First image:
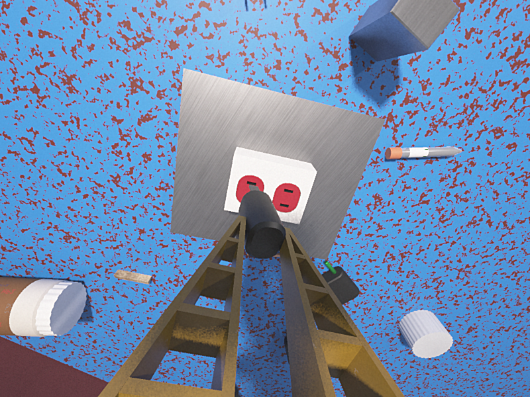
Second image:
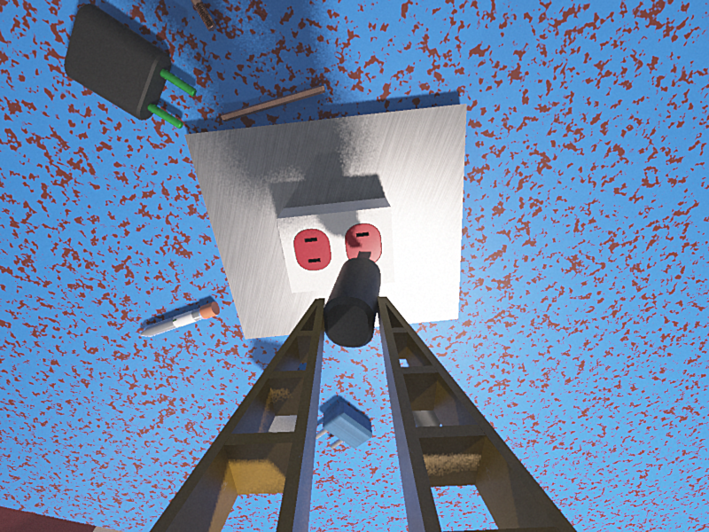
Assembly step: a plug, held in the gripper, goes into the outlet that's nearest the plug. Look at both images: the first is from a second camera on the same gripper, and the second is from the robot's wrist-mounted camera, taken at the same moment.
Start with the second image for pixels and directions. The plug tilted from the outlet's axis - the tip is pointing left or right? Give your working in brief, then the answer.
Tip at [365, 263]
50 mm back along its center line: [350, 316]
If it were straight, that would be at [372, 316]
The difference has a component of 22.1 px left
At about 2.58 px/mm, that's 22.1 / 2.58 = 8.6 mm
Its rear end leans asin(8.6 / 50) = 10° that way, so its tip points right
Answer: right
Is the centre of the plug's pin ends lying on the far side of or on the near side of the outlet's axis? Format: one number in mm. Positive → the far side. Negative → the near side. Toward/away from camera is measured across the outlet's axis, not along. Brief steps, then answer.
The second image: tip at [365, 263], outlet at [363, 245]
The first image: tip at [250, 194], outlet at [249, 190]
Let g be the gap along the axis, d the offset away from the second image's camera, and s the offset to the right in the second image
s ≈ -0.4 mm
In the second image it looks 9.7 mm out along the axis: 0.36 g + 0.93 d = 9.7
In the first image it looks 2.3 mm out along the axis: 0.39 g - 0.92 d - 0.08 s = 2.3
Solving: g = 15.9 mm, d = 4.3 mm
Answer: 4.3
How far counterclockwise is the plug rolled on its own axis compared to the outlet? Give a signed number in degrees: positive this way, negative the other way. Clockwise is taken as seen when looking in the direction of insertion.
-4
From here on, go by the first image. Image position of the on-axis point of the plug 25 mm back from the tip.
[256, 212]
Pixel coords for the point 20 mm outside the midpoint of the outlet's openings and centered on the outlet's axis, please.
[248, 202]
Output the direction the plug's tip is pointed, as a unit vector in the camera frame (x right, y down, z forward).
[-0.19, -0.45, 0.87]
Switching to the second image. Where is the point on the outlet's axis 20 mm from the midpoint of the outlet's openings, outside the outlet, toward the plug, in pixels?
[365, 259]
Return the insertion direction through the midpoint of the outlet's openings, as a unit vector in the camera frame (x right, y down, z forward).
[-0.03, -0.42, 0.91]
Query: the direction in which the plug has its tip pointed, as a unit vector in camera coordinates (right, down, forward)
[0.15, -0.42, 0.90]
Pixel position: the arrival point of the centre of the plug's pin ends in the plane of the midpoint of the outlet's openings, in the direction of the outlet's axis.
[363, 252]
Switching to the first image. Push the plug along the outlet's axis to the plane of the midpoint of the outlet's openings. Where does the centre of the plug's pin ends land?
[251, 186]
